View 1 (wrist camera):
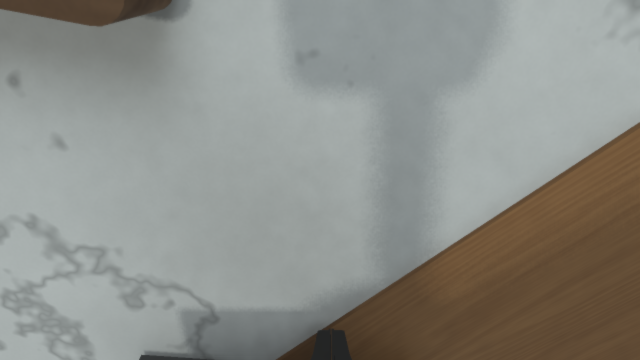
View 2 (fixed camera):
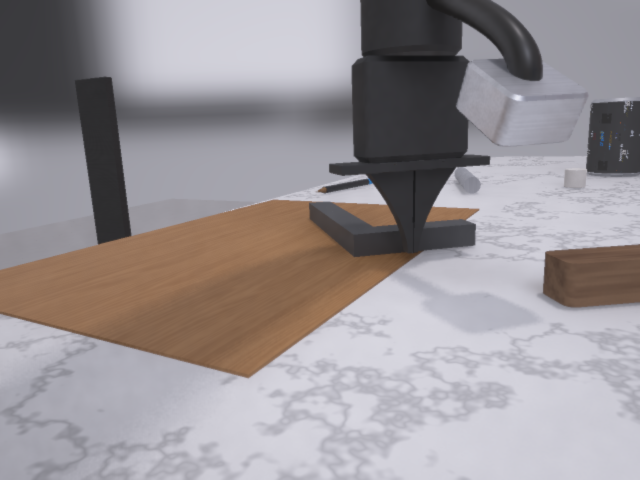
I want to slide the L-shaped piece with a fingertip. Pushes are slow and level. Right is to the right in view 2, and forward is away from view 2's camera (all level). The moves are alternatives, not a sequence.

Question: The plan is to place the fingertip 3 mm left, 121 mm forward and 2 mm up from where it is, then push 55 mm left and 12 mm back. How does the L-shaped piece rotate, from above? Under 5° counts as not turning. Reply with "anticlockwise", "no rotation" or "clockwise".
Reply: anticlockwise

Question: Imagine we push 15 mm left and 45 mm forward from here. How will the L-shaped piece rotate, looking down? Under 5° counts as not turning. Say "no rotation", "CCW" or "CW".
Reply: no rotation

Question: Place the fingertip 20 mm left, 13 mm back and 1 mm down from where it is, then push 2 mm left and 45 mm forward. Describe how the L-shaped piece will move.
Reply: It slides along with almost no turn.

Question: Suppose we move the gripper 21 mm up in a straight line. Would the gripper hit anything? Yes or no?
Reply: No

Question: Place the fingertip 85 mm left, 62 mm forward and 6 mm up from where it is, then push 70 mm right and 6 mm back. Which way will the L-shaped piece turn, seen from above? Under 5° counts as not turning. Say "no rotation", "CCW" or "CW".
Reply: CCW

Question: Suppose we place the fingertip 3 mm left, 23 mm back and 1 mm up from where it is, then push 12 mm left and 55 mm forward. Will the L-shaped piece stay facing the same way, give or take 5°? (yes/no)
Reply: yes

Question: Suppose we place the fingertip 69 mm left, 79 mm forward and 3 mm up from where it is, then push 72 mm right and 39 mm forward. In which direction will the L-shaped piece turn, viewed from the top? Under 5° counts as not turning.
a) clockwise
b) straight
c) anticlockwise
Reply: a

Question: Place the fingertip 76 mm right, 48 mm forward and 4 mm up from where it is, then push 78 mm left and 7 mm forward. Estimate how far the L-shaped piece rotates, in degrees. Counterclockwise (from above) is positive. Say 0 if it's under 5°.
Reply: -9

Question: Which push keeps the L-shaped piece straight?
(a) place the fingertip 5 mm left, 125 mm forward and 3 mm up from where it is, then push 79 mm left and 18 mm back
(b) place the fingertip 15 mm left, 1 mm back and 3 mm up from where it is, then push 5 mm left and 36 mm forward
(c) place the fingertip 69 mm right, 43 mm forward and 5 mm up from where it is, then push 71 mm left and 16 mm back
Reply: (b)
